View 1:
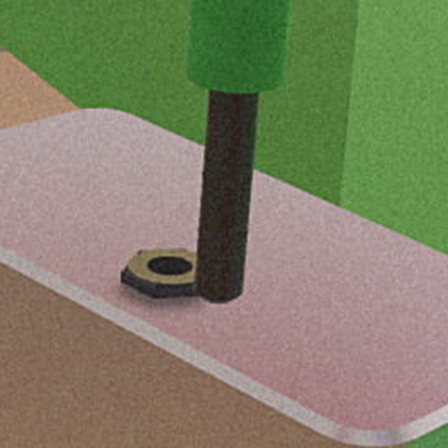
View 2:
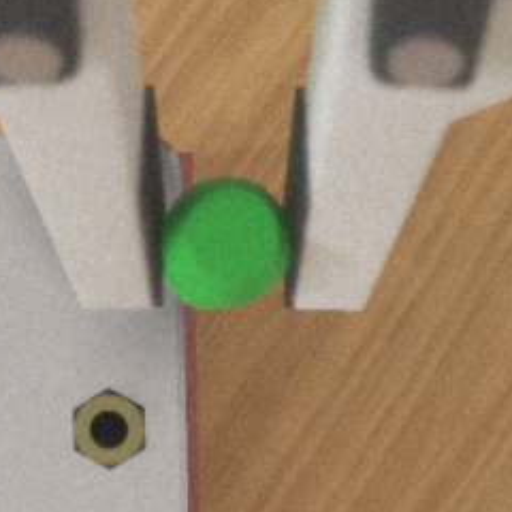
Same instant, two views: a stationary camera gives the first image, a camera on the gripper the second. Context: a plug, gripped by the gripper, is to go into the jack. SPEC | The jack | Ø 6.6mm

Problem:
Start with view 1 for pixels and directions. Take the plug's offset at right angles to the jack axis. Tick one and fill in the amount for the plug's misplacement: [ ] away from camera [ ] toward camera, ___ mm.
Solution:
Toward camera, 29.1 mm
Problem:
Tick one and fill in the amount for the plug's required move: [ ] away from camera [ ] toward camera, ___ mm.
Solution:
Away from camera, 29.1 mm
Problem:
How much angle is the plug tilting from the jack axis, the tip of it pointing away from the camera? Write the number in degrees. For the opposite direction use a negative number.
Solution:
0
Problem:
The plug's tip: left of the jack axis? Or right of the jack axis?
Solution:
Right
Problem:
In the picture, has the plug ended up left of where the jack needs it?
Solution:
No
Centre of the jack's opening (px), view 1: (169, 266)
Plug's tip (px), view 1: (218, 296)
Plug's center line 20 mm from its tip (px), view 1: (229, 151)
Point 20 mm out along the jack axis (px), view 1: (179, 135)
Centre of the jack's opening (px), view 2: (108, 429)
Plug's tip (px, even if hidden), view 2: (201, 272)
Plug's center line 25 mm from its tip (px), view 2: (208, 264)
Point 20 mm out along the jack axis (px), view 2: (101, 445)
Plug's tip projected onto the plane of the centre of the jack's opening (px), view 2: (199, 275)
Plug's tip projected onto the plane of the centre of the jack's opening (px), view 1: (212, 365)
